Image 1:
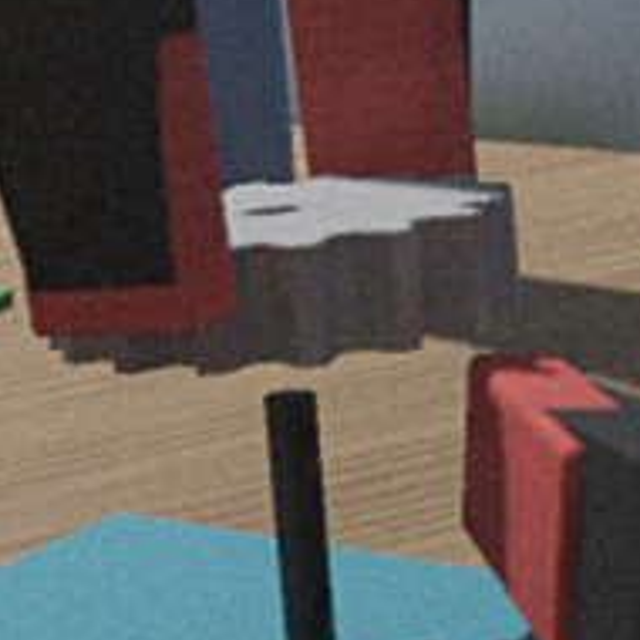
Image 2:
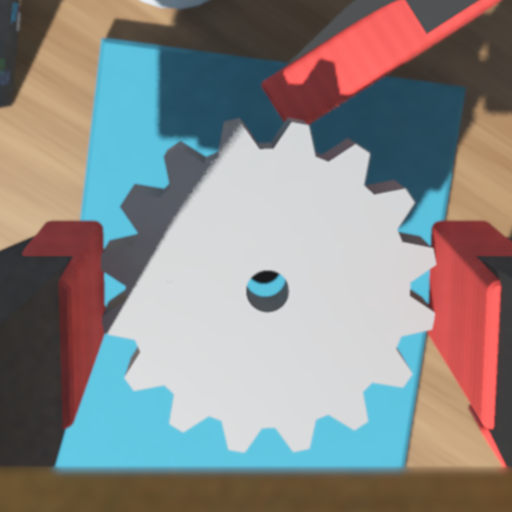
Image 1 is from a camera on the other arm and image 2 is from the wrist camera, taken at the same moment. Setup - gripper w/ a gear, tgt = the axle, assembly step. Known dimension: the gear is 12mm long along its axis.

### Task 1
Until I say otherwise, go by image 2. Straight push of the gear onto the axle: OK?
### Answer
Yes. It's lined up and straight, so push it straight on.
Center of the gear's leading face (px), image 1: (282, 319)
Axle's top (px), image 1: (289, 395)
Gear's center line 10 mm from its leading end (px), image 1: (274, 231)
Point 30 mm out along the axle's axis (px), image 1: (267, 130)
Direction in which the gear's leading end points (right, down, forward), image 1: [0.12, 0.97, 0.22]
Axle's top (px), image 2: (263, 266)
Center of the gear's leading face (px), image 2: (265, 276)
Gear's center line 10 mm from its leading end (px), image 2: (267, 288)
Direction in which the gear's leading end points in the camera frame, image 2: [0.00, -0.16, 0.99]
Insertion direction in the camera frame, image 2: [0.00, -0.15, 0.99]
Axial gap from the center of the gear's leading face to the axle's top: 8.8 mm
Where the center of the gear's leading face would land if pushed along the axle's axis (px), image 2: (263, 267)
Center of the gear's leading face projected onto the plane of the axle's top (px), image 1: (289, 395)
